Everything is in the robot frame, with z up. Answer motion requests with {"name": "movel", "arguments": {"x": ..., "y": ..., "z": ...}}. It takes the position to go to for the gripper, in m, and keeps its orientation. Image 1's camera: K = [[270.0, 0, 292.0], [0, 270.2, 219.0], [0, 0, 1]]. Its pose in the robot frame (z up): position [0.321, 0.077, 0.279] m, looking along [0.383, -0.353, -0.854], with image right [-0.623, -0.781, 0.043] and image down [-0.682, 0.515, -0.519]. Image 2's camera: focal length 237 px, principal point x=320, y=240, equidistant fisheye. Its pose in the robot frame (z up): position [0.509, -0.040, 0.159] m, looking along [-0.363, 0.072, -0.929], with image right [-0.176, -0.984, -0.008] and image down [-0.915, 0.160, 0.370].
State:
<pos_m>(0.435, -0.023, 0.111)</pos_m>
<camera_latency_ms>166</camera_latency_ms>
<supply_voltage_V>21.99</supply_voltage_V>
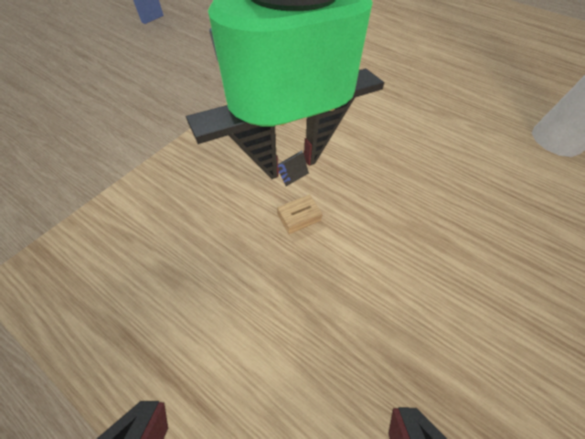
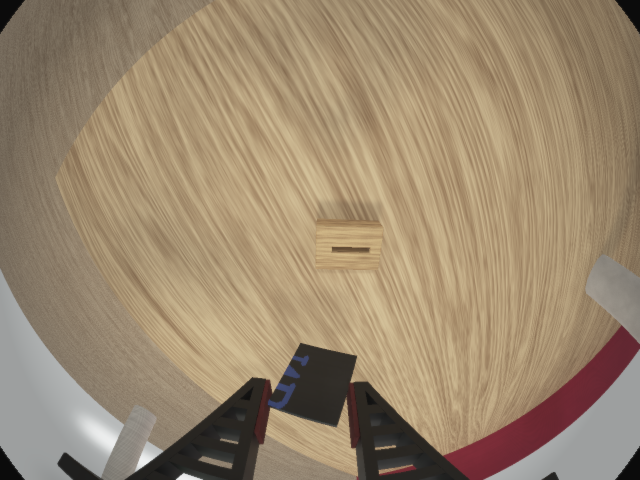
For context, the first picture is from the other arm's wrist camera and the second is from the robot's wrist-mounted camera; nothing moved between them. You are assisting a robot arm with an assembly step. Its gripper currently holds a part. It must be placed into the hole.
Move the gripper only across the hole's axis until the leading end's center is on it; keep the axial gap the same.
{"name": "movel", "arguments": {"x": 0.443, "y": -0.041, "z": 0.111}}
